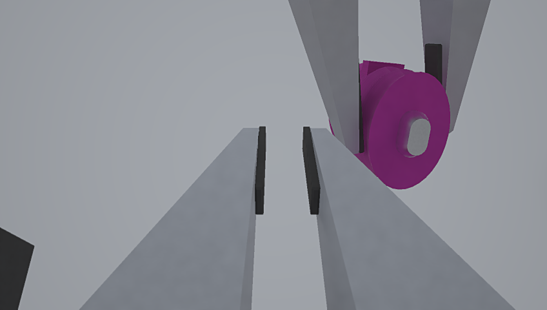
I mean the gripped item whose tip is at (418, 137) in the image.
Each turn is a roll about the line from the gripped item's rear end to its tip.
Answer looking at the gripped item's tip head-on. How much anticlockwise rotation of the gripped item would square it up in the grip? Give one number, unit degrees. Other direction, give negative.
13.2
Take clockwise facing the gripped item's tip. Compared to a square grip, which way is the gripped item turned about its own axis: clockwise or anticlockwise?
Clockwise
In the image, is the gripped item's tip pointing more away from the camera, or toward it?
Toward
